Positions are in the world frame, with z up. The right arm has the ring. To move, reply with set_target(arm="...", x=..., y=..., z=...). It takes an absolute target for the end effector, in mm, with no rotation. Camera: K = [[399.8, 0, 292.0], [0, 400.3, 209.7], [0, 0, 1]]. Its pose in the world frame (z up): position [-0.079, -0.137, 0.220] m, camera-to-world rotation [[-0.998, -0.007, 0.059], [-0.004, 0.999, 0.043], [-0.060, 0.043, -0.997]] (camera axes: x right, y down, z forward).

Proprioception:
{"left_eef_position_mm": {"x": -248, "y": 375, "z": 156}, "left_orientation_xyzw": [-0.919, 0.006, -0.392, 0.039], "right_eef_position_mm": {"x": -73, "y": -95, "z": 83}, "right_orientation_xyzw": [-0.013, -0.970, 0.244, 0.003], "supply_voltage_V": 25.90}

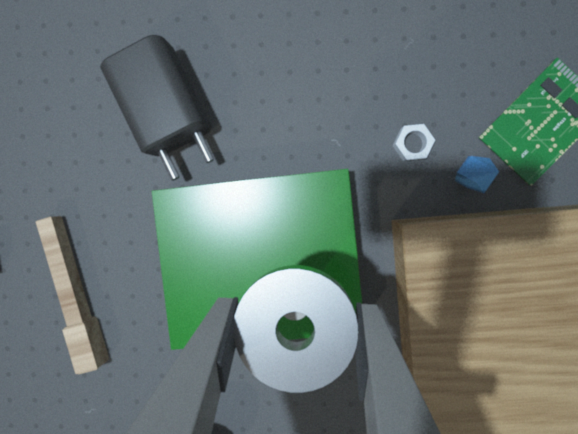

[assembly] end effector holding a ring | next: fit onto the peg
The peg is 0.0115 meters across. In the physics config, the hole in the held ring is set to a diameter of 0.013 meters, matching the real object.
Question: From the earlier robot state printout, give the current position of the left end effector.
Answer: {"x": -248, "y": 375, "z": 156}
